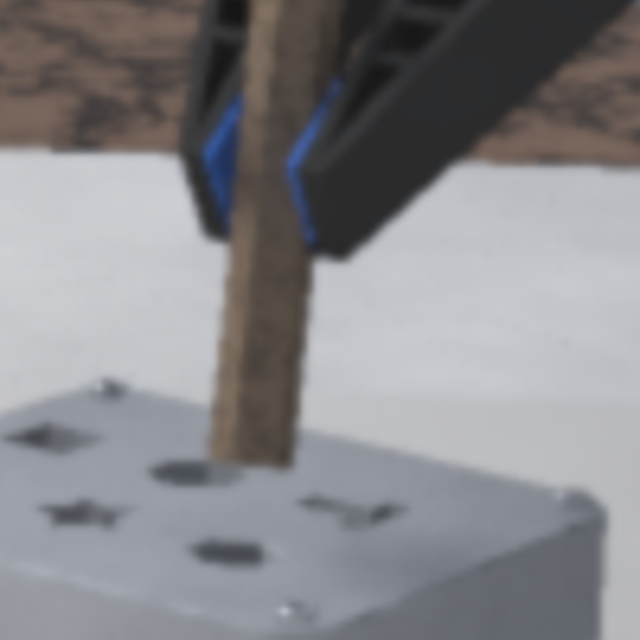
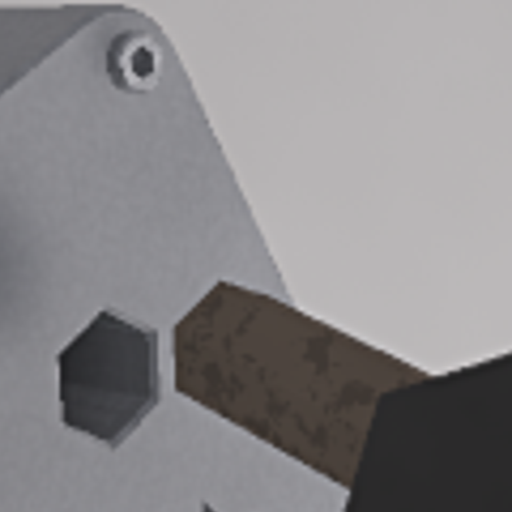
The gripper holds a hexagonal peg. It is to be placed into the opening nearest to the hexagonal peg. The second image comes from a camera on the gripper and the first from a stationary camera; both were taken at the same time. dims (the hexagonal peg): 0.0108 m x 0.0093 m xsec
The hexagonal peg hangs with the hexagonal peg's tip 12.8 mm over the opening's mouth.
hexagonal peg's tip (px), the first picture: (250, 464)
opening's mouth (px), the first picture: (236, 552)
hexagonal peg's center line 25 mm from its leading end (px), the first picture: (271, 261)
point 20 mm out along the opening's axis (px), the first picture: (241, 397)
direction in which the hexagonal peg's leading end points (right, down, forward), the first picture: [-0.11, 0.99, 0.10]
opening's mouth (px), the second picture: (110, 378)
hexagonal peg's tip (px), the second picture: (222, 342)
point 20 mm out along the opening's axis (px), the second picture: (288, 410)
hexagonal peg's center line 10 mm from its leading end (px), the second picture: (302, 384)
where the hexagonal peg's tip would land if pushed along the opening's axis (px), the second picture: (112, 324)
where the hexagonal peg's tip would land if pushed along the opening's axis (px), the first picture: (247, 563)

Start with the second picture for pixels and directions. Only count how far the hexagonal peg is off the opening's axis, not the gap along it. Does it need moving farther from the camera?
Yes.

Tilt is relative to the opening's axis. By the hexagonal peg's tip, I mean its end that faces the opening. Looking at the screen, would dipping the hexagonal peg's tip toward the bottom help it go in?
Yes

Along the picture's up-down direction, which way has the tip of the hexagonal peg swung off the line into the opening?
Upward

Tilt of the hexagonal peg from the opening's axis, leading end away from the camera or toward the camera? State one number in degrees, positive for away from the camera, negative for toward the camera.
5.6

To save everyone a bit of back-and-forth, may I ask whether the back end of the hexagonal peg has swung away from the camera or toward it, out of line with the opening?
Toward

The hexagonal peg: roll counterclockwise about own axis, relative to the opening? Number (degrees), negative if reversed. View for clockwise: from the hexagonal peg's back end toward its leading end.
8.8

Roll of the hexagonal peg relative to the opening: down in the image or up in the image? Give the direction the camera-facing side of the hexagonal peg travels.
down
